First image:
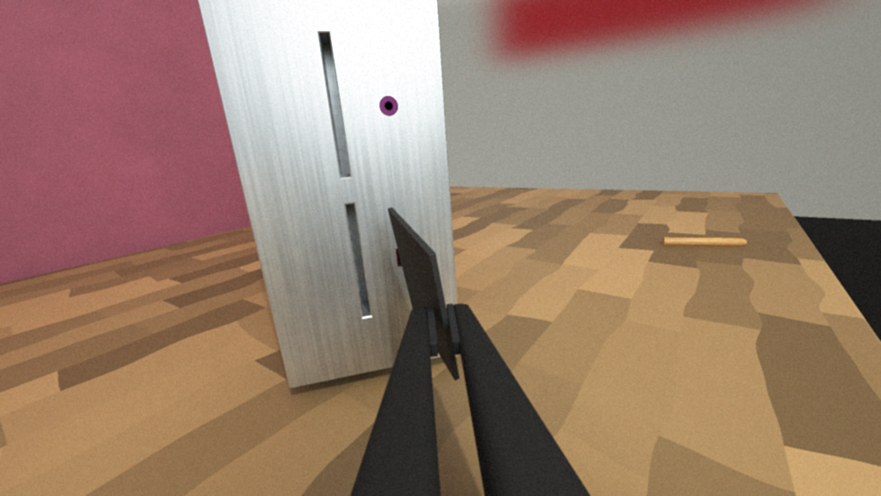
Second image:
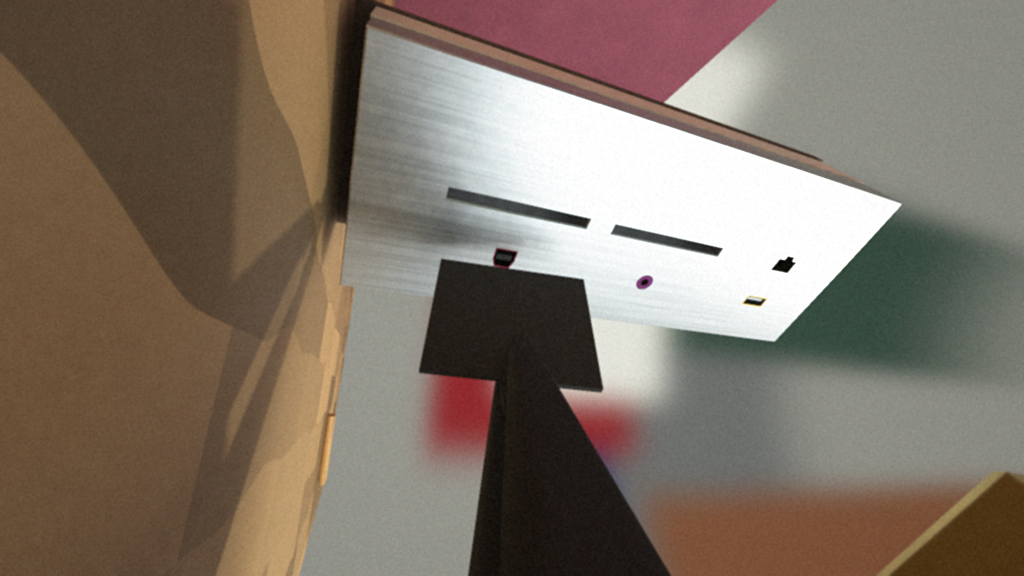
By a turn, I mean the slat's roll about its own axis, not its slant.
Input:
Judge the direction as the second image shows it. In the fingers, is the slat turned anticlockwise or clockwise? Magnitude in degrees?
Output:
anticlockwise, 8°
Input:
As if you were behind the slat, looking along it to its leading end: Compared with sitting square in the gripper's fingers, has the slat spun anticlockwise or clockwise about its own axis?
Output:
anticlockwise
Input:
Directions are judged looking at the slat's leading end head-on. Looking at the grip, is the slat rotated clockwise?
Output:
yes
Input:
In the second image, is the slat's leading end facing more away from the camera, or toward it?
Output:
away
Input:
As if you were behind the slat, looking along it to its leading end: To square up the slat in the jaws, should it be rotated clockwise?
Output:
yes
